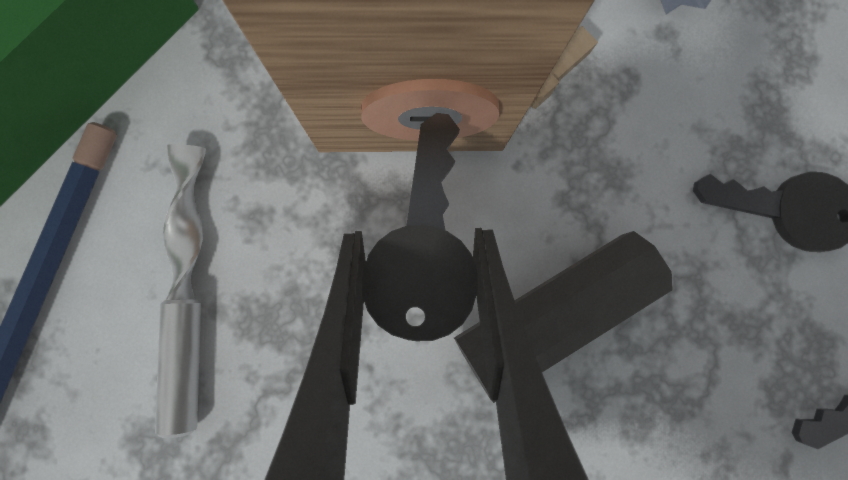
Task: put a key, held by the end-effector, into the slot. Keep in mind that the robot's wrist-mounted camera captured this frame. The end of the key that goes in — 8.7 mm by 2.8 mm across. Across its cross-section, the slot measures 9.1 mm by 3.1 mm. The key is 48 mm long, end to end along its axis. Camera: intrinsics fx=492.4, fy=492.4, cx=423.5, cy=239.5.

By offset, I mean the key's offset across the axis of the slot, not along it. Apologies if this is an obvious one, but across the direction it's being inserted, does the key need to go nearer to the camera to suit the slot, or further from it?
further
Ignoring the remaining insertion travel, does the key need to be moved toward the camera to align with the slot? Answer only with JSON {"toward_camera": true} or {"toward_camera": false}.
{"toward_camera": false}
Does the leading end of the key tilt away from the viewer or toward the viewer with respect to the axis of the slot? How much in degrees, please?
0°
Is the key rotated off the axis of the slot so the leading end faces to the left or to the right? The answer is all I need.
Right
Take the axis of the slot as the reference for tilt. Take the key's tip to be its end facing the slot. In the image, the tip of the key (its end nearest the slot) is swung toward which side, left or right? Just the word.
right
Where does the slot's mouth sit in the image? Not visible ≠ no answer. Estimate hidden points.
(430, 118)
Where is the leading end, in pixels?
(442, 115)
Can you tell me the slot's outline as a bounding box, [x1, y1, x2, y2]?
[410, 116, 450, 121]
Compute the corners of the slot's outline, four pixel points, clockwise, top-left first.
(410, 116), (450, 116), (449, 121), (410, 121)
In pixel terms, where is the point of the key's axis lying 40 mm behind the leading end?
(417, 298)
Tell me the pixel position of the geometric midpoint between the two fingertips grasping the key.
(418, 247)
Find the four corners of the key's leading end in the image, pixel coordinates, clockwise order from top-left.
(436, 112), (448, 114), (447, 118), (436, 117)
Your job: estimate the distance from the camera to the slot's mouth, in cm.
11.6 cm
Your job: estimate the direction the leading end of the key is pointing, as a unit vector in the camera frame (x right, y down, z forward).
[0.13, -0.98, 0.12]
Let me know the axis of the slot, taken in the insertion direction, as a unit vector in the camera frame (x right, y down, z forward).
[-0.02, -0.99, 0.12]
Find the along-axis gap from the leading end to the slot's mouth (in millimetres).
1 mm
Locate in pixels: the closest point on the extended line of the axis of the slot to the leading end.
(430, 124)
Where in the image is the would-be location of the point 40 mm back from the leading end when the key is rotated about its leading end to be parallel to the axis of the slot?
(446, 300)
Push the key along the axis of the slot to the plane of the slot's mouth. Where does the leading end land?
(442, 109)
